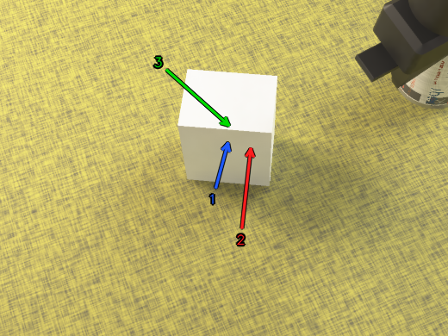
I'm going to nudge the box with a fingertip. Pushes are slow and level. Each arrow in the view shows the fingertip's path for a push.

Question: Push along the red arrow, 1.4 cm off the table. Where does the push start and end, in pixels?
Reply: From (241, 227) to (250, 149)

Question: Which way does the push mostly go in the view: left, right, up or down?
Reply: up

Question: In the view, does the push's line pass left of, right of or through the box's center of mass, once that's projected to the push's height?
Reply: Right of it

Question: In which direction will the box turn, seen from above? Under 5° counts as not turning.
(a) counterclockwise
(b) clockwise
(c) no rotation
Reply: a
